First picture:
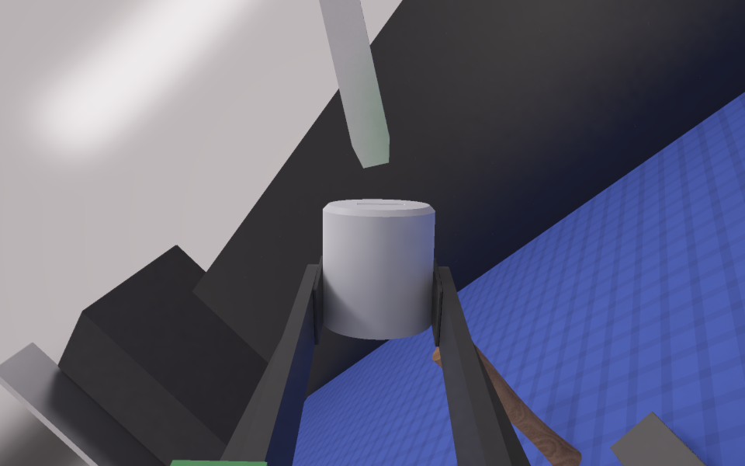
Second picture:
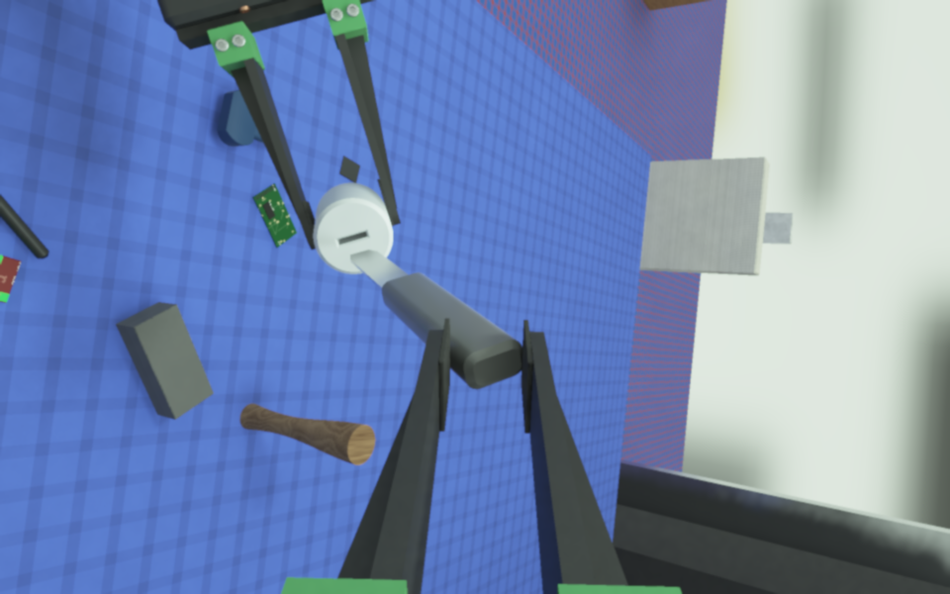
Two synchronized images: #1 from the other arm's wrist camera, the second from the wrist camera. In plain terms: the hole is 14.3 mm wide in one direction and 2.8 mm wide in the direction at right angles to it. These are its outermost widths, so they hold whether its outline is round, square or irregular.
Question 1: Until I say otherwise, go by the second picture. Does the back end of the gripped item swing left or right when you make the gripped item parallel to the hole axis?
Left
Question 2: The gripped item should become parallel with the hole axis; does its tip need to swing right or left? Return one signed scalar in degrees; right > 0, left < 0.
13
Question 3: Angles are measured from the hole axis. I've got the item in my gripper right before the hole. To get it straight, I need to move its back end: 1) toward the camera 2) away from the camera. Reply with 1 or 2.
2
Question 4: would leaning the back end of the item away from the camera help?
yes
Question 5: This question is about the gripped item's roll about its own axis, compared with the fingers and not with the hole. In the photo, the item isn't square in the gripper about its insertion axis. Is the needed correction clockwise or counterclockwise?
Clockwise
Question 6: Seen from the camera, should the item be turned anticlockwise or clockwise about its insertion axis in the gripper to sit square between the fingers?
Clockwise
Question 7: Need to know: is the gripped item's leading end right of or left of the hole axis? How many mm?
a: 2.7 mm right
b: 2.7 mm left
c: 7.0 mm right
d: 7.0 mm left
a
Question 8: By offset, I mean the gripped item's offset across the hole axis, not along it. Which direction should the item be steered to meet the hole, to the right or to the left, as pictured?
It should be steered to the left.
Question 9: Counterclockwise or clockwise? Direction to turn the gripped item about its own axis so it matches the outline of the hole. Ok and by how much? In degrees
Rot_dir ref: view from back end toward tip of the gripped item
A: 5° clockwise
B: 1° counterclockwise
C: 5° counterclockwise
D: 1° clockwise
C
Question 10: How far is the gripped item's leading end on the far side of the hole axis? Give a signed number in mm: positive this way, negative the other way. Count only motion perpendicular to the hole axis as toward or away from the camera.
3.6
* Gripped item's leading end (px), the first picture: (376, 165)
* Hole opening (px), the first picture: (381, 204)
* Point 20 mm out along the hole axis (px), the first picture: (381, 143)
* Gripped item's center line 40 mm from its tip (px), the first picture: (349, 45)
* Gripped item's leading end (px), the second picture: (359, 252)
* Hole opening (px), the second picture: (352, 238)
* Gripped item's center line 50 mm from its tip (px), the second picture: (392, 279)
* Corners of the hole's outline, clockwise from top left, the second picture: (336, 240), (366, 231), (367, 237), (338, 245)
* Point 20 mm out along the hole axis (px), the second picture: (353, 250)
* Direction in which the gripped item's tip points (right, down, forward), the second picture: [-0.41, -0.27, 0.87]
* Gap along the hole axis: 12.8 mm
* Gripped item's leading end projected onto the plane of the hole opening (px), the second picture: (358, 245)
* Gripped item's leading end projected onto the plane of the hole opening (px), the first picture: (375, 202)
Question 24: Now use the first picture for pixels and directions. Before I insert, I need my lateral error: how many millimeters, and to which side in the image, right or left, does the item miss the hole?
1.8 mm, left
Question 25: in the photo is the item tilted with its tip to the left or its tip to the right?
right
